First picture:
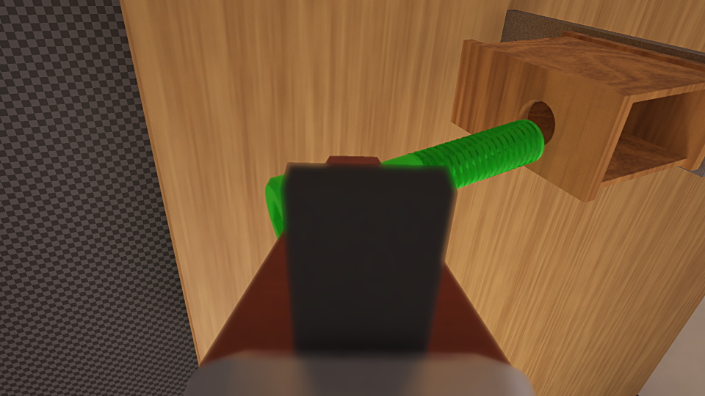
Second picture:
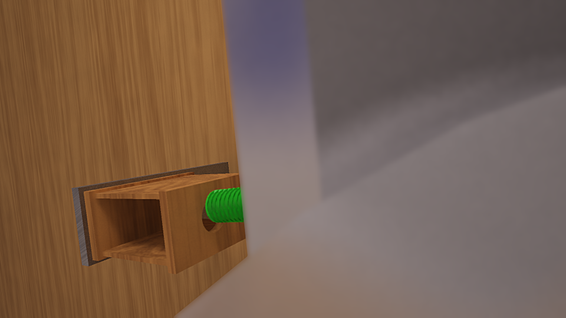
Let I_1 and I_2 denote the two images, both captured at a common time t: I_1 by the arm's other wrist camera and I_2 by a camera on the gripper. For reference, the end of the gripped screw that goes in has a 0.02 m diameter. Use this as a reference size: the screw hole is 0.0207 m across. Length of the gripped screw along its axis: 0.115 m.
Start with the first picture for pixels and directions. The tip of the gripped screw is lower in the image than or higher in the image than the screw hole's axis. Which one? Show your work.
Leading end at (527, 140), screw hole at (535, 123)
Gap along the axis ≈ 5.1 mm
Pushed straight in, it lands at (535, 138)
Its miss has a component of 14.9 px down in the image
Scale that way ≈ 2.27 px/mm
Offset = 14.9 / 2.27 = 6.6 mm
=> Lower
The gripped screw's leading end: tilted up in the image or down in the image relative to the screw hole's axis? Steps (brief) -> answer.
Leading end at (527, 140)
50 mm back along its center line: (433, 171)
If it were straight, that would be at (431, 160)
The difference has a component of 11.1 px down in the image
At about 2.53 px/mm, that's 11.1 / 2.53 = 4.4 mm
Its tail end leans asin(4.4 / 50) = 5° that way, so its leading end points up in the image
=> Up
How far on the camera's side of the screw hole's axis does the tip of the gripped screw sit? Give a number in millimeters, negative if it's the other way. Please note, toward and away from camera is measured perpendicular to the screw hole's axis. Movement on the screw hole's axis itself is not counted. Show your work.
The first picture: leading end at (527, 140), screw hole at (535, 123)
The second picture: leading end at (216, 206), screw hole at (213, 215)
Let g be the gap along the axis, d the offset away from the first picture's camera, and s the offset downward in the first picture
s ≈ 6.5 mm
In the first picture it looks 4.3 mm out along the axis: 0.69 g + 0.72 d - 0.02 s = 4.3
In the second picture it looks -5.4 mm across the axis (down is positive): -0.73 d - 0.68 s = -5.4
Solving: g = 5.0 mm, d = 1.3 mm
=> -1.3
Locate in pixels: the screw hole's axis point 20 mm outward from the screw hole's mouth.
(500, 130)
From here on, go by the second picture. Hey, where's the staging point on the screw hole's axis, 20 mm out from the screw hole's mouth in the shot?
(240, 216)
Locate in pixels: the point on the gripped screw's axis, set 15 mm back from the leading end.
(235, 205)
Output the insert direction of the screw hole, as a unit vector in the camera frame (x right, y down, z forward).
[-0.86, 0.05, 0.50]
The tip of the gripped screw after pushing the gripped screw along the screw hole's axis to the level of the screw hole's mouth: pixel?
(210, 206)
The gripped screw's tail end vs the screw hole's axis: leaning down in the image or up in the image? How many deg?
Up, 4°
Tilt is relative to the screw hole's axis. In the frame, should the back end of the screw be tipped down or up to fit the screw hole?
down
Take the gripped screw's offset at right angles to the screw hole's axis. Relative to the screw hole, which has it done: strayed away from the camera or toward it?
toward
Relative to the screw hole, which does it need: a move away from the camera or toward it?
away
